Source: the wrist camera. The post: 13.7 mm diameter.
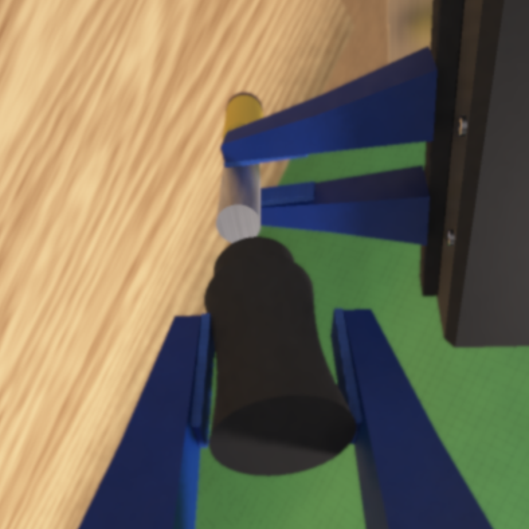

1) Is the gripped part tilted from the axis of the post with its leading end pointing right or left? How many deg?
Left, 6°

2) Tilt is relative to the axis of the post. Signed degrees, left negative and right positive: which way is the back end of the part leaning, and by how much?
+6°

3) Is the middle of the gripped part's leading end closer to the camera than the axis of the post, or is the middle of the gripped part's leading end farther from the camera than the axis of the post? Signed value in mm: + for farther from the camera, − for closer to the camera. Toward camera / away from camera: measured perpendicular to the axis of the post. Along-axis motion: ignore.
-1

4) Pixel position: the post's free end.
(238, 224)

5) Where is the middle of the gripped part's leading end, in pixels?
(254, 271)

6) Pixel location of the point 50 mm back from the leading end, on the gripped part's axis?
(281, 432)

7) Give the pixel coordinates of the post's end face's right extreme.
(260, 225)

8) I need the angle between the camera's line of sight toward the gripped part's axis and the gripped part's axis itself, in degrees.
38°

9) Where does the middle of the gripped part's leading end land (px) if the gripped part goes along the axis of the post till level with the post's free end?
(254, 223)

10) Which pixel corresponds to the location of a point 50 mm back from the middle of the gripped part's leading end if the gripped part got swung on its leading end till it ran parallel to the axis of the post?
(253, 435)
